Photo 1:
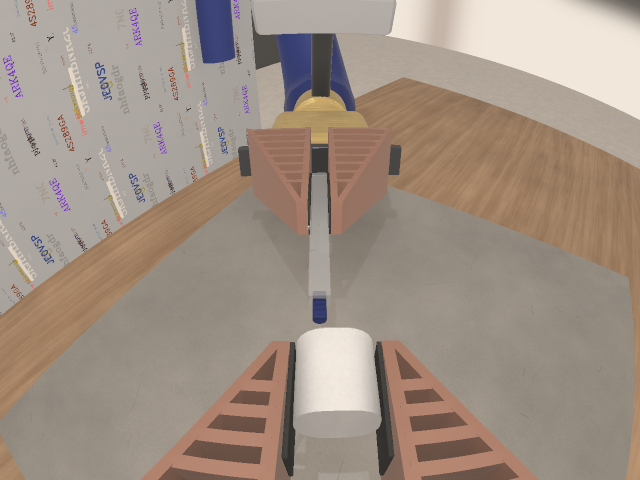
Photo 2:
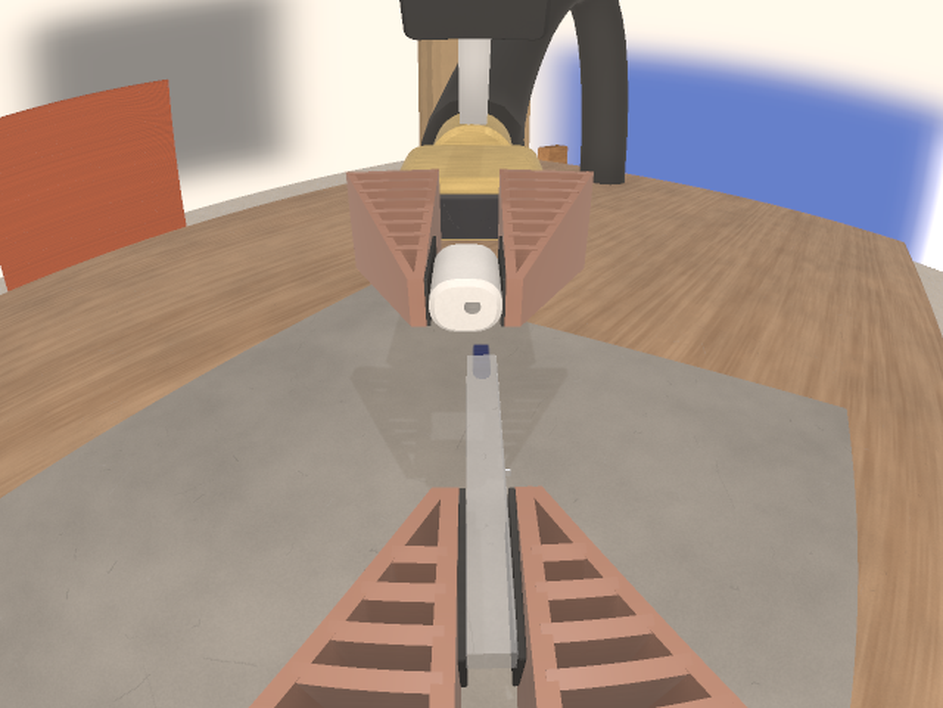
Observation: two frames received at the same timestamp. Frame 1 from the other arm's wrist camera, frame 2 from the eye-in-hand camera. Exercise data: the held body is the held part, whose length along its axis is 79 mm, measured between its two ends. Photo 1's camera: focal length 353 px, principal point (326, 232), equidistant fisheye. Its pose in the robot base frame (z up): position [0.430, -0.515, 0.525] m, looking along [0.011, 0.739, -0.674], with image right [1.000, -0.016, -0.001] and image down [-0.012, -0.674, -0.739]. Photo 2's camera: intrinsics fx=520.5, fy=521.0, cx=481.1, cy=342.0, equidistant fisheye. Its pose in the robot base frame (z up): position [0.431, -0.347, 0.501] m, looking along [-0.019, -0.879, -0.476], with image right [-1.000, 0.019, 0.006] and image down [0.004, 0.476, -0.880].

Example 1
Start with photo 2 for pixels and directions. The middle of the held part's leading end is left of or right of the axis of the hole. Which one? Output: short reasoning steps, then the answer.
Tip at (481, 348), hole at (472, 306)
Gap along the axis ≈ 11.4 mm
Pushed straight in, it lands at (480, 323)
Its miss has a component of 7.5 px right
Scale that way ≈ 3.85 px/mm
Offset = 7.5 / 3.85 = 1.9 mm
=> Right

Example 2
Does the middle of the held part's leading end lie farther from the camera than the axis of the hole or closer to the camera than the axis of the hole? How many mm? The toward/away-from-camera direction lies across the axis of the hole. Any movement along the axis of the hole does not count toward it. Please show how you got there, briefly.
Photo 2: tip at (481, 348), hole at (472, 306)
Photo 1: tip at (319, 319), hole at (327, 341)
Let g be the gap along the axis, d the offset away from photo 2's camera, and s the offset to the right in photo 2
s ≈ 2.0 mm
In photo 2 it looks 10.1 mm out along the axis: 0.51 g + 0.86 d - 0.01 s = 10.1
In photo 1 it looks 6.2 mm out along the axis: 0.81 g - 0.59 d + 0.02 s = 6.2
Solving: g = 11.3 mm, d = 5.1 mm
=> Farther, 5.1 mm

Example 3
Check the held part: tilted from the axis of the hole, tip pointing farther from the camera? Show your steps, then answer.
Tip at (481, 348)
50 mm back along its center line: (486, 505)
If it were straight, that would be at (486, 516)
The difference has a component of 10.7 px closer to the camera
At about 3.45 px/mm, that's 10.7 / 3.45 = 3.1 mm
Its rear end leans asin(3.1 / 50) = 4° that way, so its tip points farther from the camera
=> Yes

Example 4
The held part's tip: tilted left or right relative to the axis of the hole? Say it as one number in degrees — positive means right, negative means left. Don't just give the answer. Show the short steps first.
Tip at (481, 348)
50 mm back along its center line: (486, 505)
If it were straight, that would be at (486, 516)
The difference has a component of 0.5 px right
At about 5.88 px/mm, that's 0.5 / 5.88 = 0.1 mm
Its rear end leans asin(0.1 / 50) = 0° that way
=> 0

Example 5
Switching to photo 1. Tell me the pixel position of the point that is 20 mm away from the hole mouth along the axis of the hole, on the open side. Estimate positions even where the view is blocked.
(326, 286)

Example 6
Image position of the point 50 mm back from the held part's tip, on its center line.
(319, 215)

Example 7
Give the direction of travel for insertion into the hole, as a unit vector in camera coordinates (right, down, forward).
[0.02, 0.59, -0.81]

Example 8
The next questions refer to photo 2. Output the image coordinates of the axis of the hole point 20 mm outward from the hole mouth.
(472, 352)

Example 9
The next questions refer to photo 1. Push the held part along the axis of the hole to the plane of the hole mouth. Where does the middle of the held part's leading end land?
(319, 352)

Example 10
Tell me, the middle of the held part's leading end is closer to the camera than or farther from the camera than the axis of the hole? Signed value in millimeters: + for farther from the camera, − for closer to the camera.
5.0

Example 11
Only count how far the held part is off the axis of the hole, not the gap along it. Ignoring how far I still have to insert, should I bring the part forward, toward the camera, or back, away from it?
I should bring it forward.

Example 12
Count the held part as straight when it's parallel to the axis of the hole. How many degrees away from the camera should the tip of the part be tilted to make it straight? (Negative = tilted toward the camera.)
-4°

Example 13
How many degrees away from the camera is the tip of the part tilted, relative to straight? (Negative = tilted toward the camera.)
4°
